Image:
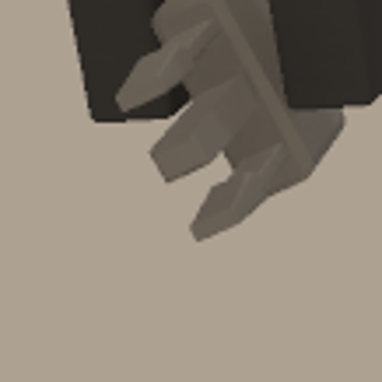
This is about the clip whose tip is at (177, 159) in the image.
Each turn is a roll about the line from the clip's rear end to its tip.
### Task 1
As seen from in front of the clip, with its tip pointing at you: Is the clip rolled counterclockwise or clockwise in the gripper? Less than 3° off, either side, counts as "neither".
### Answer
counterclockwise
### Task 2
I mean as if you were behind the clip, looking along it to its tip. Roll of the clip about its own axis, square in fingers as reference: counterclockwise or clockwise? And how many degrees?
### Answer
19.3° clockwise
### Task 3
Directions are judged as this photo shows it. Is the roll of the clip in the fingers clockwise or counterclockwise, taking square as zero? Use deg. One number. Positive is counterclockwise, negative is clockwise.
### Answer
19.3
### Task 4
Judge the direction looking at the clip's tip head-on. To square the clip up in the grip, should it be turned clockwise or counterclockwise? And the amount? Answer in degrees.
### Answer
19.3° clockwise
